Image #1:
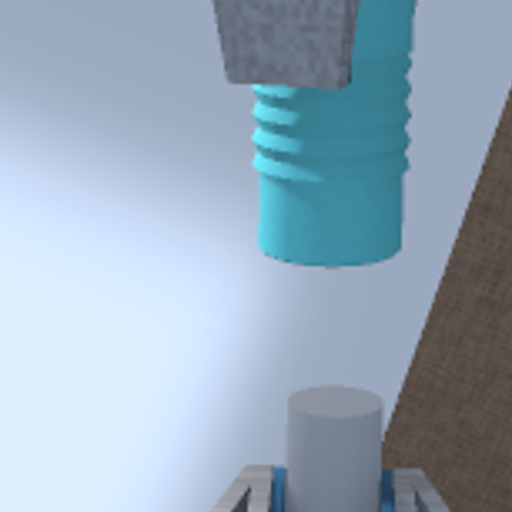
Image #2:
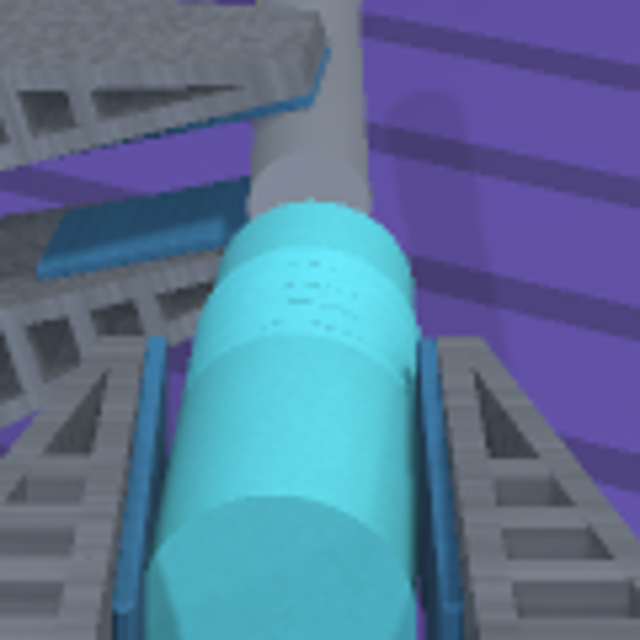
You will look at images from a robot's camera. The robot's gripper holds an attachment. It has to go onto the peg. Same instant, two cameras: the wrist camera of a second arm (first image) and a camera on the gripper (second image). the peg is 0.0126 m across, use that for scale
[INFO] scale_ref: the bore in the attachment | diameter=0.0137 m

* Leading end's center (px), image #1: (330, 247)
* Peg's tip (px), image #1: (335, 401)
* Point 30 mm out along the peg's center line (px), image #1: (342, 174)
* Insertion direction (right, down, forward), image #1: [-0.03, 0.99, 0.11]
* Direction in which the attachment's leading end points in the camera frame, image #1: [-0.02, 0.99, 0.16]
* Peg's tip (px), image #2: (309, 206)
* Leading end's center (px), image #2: (314, 290)
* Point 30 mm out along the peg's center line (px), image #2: (309, 357)
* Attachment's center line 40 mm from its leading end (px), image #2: (285, 544)
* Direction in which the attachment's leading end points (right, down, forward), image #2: [0.03, -0.25, 0.97]
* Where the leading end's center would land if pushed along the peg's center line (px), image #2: (314, 193)
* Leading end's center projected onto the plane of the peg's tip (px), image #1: (325, 398)
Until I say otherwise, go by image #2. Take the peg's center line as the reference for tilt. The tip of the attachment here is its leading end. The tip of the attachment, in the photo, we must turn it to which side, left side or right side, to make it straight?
left
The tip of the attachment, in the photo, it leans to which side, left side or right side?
right
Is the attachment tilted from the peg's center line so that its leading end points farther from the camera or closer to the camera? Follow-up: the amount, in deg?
0 deg
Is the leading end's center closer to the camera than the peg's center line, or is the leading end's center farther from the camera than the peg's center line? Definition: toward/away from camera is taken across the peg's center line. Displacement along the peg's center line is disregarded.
Closer
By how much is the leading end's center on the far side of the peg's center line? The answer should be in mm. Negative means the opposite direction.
-1
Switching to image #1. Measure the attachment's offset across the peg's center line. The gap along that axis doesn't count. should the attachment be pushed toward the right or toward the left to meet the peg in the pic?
toward the right
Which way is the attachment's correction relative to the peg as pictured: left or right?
Right
